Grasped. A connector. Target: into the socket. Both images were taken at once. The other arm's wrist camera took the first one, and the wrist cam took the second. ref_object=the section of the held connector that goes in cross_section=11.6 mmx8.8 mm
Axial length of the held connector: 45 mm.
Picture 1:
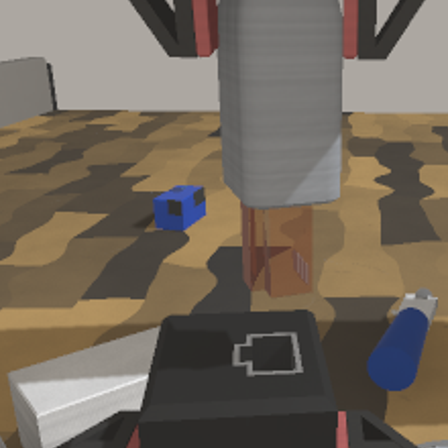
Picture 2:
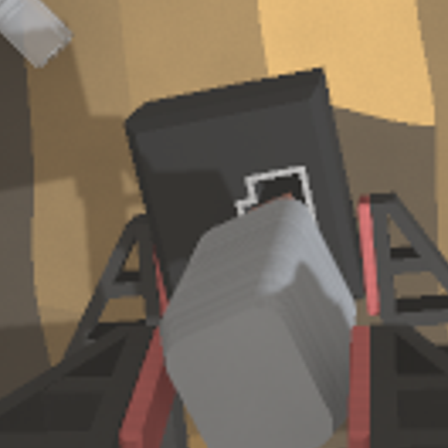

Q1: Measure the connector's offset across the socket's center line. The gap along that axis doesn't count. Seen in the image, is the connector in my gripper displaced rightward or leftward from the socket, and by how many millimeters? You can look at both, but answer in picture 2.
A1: Rightward, 1 mm
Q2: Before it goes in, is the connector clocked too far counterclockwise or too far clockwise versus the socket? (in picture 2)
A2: counterclockwise
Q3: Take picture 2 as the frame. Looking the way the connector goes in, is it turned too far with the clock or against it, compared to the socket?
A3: Against it
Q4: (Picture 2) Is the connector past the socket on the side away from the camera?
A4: No
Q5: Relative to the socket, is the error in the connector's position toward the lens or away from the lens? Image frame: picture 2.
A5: Toward the lens
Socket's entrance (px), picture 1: (273, 352)
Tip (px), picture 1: (280, 282)
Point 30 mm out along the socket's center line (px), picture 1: (269, 176)
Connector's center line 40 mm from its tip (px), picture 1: (276, 15)
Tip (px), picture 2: (287, 239)
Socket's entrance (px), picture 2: (284, 216)
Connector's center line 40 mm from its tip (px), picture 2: (255, 368)
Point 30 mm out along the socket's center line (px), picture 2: (264, 291)
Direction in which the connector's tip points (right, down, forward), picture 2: [0.01, -0.19, 0.98]
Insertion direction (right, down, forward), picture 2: [0.01, -0.19, 0.98]
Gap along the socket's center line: 13 mm
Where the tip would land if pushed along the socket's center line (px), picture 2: (293, 211)
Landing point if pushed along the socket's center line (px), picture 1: (281, 351)
